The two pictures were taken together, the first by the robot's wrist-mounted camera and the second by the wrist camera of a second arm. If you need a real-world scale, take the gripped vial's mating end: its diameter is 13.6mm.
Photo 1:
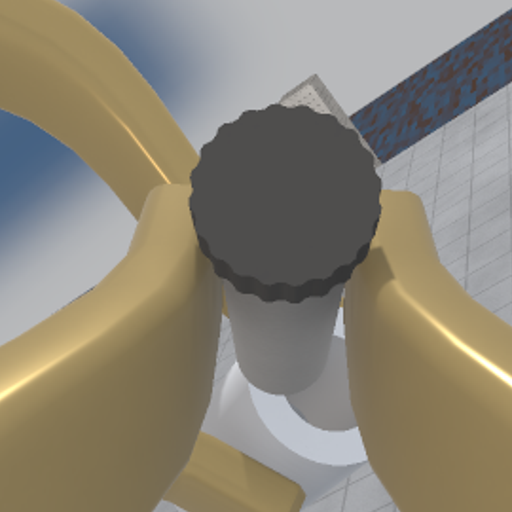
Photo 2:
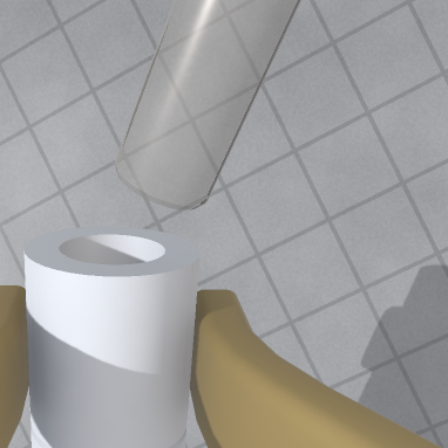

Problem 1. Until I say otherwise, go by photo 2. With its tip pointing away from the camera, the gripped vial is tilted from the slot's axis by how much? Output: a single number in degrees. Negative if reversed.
12
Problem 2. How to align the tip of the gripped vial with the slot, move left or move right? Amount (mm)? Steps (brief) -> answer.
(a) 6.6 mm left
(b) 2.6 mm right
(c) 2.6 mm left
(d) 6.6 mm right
Tip at (159, 186), slot at (112, 248)
Gap along the axis ≈ 12.0 mm
Pushed straight in, it lands at (155, 270)
Its miss has a component of 43.6 px right
Scale that way ≈ 6.61 px/mm
Offset = 43.6 / 6.61 = 6.6 mm
Answer: a
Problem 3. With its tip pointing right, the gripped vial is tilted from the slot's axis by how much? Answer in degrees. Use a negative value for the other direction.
-19
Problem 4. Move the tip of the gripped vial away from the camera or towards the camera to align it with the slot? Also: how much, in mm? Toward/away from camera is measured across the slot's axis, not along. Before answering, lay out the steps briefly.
Photo 2: tip at (159, 186), slot at (112, 248)
Photo 1: tip at (282, 350), slot at (329, 381)
Let g be the gap along the axis, d the offset away from photo 2's camera, and s the offset to the right in photo 2
s ≈ 6.6 mm
In photo 2 it looks 8.6 mm out along the axis: 0.96 g + 0.28 d - 0.01 s = 8.6
In photo 1 it looks -8.1 mm across the axis (down is positive): 0.96 d + 0.28 s = -8.1
Solving: g = 12.0 mm, d = -10.4 mm
Answer: 10.4 mm away
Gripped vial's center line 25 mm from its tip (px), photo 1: (283, 309)
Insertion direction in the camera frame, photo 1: [-0.36, 0.43, 0.83]
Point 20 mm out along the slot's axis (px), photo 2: (114, 115)
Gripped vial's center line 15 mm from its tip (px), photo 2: (204, 78)
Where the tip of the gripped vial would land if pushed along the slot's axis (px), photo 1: (257, 379)
